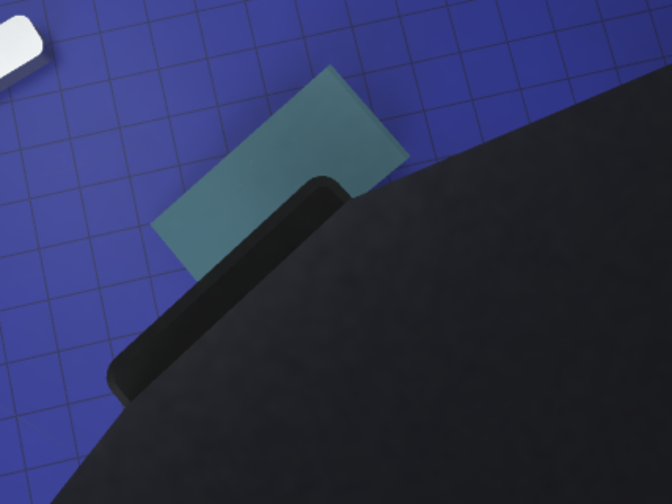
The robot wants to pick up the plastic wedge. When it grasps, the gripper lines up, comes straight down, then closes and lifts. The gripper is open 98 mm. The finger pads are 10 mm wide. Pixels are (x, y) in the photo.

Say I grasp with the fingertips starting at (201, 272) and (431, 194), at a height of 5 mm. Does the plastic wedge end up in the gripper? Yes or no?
No
